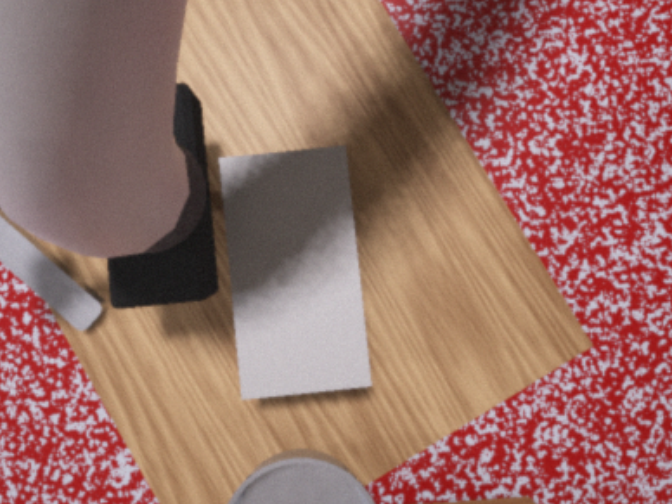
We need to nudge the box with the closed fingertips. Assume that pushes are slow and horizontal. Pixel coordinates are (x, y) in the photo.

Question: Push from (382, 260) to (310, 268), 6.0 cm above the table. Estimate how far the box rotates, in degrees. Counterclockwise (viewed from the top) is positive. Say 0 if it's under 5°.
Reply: 0
